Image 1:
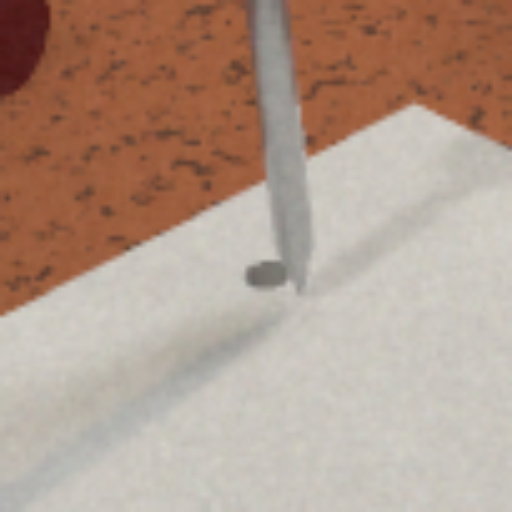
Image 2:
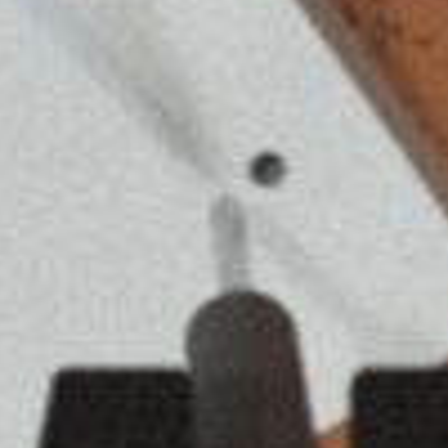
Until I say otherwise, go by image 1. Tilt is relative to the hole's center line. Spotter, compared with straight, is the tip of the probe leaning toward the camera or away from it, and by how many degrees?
Toward the camera, 2°

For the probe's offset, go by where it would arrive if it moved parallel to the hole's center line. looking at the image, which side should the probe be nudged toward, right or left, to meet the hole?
left

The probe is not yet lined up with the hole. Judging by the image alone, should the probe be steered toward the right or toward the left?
Toward the left

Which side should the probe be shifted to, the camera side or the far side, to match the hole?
The far side, 4.6 mm.

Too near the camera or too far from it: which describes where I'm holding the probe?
Too near the camera.

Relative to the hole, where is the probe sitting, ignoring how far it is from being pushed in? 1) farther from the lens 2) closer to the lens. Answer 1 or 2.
2
